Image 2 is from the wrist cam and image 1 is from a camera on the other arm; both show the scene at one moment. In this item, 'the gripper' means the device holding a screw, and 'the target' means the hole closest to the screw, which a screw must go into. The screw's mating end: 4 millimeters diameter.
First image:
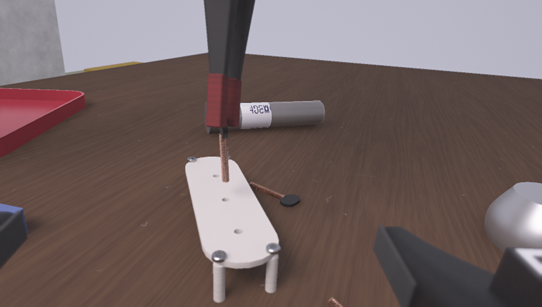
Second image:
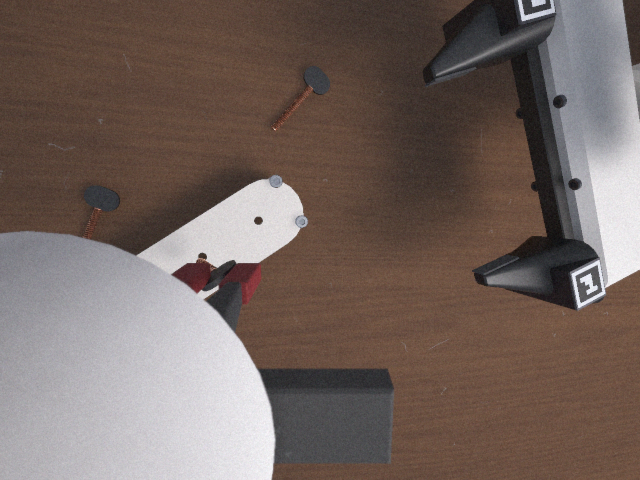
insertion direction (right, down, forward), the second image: [-0.24, -0.15, 0.96]
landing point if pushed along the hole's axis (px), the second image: [202, 257]
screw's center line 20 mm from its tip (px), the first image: [224, 150]
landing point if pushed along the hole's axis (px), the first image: [225, 199]
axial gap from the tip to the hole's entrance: 12 mm
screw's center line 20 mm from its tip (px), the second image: [209, 269]
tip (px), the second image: [200, 262]
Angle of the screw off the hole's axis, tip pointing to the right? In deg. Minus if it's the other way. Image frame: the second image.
-16
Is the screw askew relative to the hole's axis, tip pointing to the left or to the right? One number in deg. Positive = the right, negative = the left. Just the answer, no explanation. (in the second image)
-16
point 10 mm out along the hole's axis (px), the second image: [200, 261]
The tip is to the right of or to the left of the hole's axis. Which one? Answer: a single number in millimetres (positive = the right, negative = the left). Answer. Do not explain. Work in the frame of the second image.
0
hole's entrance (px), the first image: [225, 199]
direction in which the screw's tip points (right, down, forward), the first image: [-0.03, 0.80, 0.60]
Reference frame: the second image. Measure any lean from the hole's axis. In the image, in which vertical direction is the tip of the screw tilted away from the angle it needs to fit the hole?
Down
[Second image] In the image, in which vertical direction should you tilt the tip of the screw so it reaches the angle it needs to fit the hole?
Up
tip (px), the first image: [225, 180]
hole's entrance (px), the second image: [202, 257]
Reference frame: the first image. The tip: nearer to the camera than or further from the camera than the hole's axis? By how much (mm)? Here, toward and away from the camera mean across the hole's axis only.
0 mm
